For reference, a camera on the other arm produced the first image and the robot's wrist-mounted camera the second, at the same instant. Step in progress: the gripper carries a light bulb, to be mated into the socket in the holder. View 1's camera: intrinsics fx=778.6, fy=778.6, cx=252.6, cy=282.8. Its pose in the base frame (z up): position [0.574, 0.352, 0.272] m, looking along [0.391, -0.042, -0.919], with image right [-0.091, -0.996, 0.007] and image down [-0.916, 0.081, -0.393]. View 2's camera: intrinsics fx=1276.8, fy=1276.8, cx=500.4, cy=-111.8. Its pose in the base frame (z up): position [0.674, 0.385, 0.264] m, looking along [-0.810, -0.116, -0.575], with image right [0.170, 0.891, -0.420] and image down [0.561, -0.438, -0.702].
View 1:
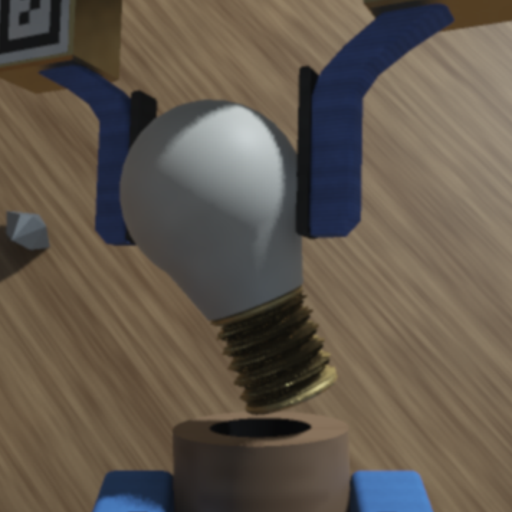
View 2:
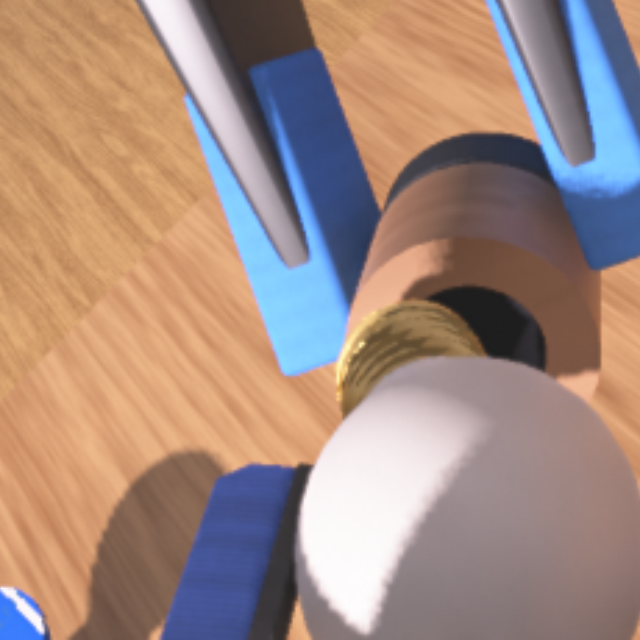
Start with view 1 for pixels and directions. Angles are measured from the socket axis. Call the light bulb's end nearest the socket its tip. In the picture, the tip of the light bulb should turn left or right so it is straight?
left
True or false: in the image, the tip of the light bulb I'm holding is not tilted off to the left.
True
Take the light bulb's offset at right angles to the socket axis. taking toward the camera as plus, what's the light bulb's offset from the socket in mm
+3 mm
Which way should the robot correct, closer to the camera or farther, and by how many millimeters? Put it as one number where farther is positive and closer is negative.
+3 mm
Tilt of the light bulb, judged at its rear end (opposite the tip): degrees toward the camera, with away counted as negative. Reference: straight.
4°
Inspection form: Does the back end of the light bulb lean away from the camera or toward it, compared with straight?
The back end leans 4° toward the camera.
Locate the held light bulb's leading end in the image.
[292, 395]
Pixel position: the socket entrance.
[260, 426]
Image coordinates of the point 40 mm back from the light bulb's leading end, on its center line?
[184, 120]
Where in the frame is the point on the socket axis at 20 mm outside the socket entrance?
[258, 286]
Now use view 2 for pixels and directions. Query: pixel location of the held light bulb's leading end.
[408, 369]
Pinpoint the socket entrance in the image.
[472, 352]
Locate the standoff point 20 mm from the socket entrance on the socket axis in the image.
[449, 500]
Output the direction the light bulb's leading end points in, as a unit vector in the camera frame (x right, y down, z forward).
[-0.22, -0.05, 0.97]
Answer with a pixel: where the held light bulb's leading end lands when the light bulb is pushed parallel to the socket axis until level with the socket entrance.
[415, 337]
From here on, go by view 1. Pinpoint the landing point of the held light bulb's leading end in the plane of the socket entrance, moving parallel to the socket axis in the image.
[293, 431]
